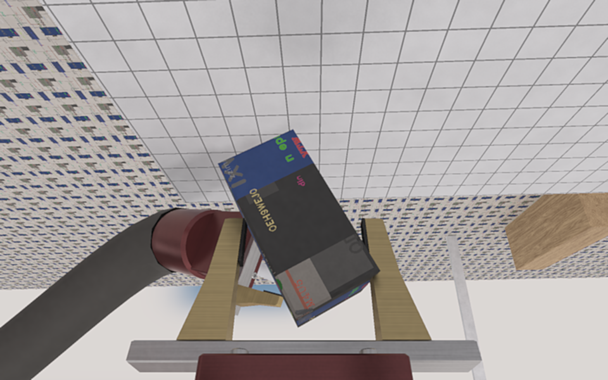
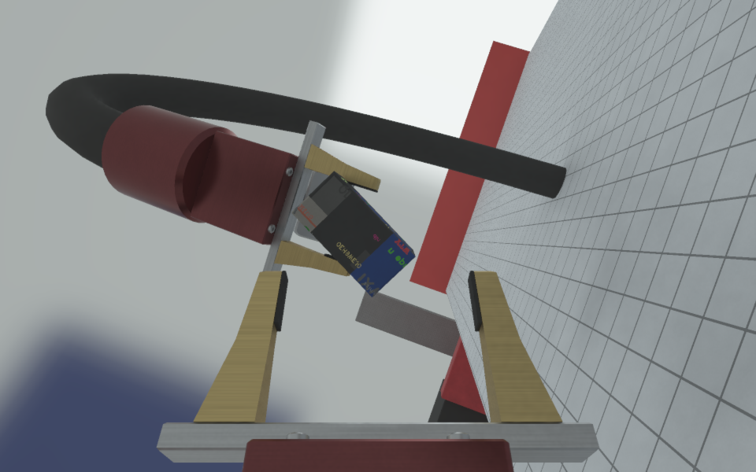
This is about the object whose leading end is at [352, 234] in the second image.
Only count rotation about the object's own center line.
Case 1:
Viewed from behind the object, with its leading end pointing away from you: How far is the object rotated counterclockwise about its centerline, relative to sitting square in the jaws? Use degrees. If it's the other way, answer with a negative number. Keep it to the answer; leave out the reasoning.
28
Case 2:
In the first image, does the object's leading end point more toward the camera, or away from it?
away
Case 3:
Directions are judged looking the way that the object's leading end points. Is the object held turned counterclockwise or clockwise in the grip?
counterclockwise
